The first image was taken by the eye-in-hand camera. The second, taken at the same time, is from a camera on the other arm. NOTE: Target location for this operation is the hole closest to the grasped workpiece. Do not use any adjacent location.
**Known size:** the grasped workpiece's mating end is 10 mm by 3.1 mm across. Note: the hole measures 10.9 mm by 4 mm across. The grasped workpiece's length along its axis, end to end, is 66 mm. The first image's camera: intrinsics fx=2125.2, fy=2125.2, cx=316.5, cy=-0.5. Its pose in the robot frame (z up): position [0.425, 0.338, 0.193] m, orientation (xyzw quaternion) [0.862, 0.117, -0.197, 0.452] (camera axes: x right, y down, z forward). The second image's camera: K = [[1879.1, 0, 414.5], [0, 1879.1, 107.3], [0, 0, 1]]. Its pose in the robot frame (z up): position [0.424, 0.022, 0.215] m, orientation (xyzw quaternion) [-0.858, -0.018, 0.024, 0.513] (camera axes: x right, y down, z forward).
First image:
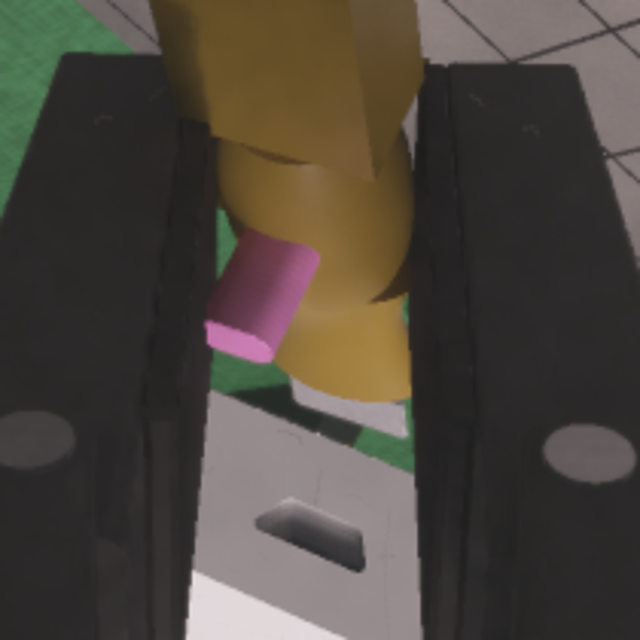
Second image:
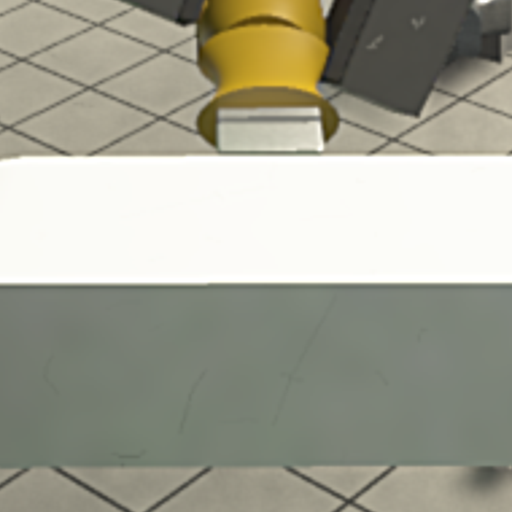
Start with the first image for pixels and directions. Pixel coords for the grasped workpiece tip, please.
[357, 405]
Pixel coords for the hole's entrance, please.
[315, 531]
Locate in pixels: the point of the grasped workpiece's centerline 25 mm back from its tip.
[327, 239]
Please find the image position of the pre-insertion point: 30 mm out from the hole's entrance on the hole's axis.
[308, 373]
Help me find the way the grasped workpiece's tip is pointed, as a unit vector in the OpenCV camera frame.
[0.10, 0.63, 0.77]
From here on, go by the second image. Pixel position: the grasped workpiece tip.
[270, 164]
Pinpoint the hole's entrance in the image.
[224, 239]
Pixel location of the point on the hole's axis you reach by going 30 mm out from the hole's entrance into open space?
[250, 84]
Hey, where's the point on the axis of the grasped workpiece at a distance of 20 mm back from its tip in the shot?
[264, 73]
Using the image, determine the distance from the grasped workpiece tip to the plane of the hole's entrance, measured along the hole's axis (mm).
20.1
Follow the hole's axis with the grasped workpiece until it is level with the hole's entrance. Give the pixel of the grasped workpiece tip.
[256, 275]
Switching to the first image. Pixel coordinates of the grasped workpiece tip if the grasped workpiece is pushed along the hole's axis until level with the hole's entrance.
[358, 508]
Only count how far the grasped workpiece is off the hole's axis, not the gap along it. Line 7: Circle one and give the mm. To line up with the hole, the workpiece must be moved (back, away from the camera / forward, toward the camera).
Forward, toward the camera, 2.1 mm
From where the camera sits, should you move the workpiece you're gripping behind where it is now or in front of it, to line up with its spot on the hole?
In front
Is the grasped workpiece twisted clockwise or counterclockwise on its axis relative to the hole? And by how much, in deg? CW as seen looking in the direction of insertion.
2 deg counterclockwise
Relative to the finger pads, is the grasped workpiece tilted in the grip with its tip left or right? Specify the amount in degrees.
7 deg right
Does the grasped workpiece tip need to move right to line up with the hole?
no
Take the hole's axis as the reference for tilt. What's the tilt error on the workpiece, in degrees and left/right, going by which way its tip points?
5° right
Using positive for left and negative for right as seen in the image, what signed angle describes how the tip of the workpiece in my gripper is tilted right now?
-5°
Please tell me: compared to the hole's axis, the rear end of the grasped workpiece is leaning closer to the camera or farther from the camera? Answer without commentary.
farther
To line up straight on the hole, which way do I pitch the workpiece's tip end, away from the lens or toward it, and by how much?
Away from the lens, 2°
